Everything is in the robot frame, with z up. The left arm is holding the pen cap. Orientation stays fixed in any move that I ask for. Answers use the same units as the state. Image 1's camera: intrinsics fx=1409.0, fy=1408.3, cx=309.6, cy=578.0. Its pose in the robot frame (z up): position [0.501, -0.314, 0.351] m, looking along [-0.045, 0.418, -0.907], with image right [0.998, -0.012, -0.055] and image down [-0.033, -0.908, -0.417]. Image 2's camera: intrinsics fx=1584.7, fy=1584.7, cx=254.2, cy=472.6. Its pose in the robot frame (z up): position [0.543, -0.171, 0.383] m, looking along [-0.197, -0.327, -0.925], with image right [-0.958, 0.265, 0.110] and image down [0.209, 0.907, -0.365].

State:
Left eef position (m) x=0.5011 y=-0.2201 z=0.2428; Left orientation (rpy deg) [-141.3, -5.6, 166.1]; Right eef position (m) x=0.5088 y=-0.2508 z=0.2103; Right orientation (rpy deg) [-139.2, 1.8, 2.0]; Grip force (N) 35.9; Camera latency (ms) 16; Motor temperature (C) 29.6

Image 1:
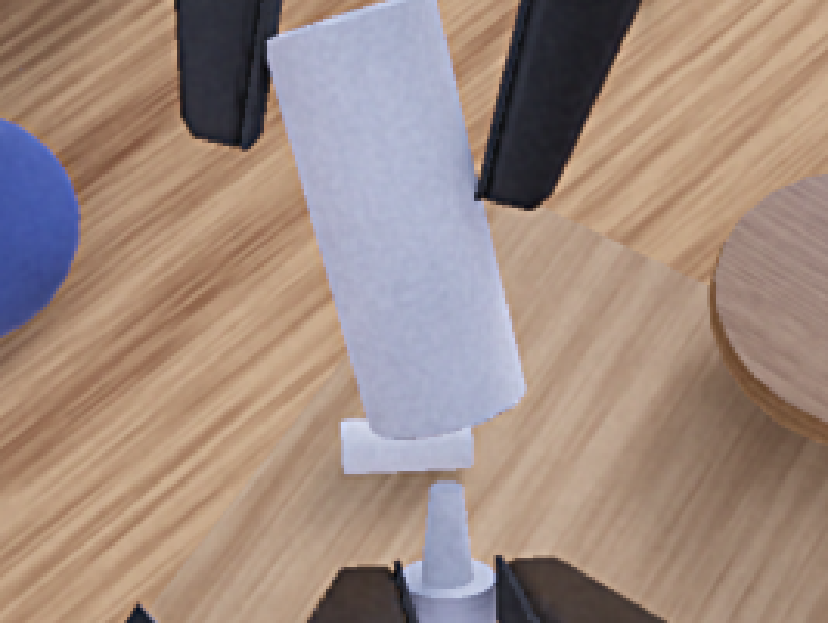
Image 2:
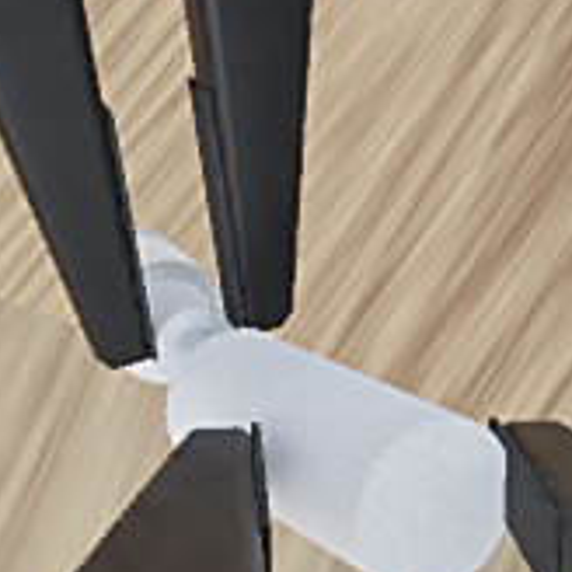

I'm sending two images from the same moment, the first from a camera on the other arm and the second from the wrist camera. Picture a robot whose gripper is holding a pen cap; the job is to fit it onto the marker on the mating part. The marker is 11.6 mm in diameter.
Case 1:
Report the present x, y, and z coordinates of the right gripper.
x=0.5088 y=-0.2508 z=0.2103
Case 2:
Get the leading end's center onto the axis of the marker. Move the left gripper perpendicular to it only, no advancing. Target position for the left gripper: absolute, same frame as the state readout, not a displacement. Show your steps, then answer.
Now at x=0.5011 y=-0.2201 z=0.2428
Move by x=-0.0002 y=-0.0012 z=0.0010
x: 0.5011 - 0.0002 = 0.5009
y: -0.2201 - 0.0012 = -0.2213
z: 0.2428 + 0.0010 = 0.2438
So: x=0.5009 y=-0.2213 z=0.2438
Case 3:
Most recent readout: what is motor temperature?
29.6 C
